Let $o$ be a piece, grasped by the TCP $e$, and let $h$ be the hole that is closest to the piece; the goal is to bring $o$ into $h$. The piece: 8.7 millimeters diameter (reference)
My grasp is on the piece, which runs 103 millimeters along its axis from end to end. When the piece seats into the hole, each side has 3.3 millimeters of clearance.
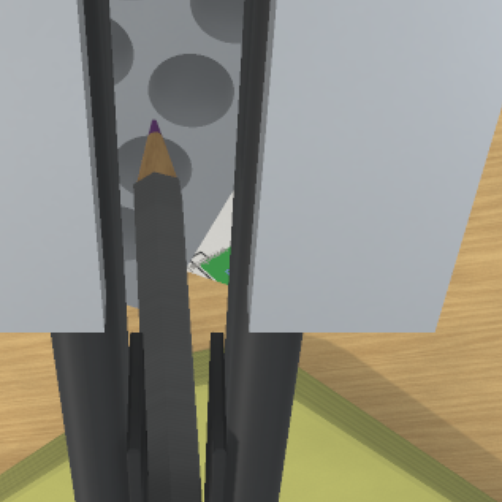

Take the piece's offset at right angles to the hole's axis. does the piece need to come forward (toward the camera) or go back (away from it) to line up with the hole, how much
back, 1.6 mm
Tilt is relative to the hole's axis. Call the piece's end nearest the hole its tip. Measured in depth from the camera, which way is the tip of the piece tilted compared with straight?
Toward the camera
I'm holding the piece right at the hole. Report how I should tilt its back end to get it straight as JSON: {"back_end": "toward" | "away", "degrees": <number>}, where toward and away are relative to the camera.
{"back_end": "toward", "degrees": 4}
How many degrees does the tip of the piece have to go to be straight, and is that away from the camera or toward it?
4°, away from the camera
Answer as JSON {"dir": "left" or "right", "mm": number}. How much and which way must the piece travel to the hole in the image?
{"dir": "right", "mm": 5.9}
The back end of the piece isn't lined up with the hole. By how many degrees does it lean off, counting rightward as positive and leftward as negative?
+6°
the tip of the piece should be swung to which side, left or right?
right
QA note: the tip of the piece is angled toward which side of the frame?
Left
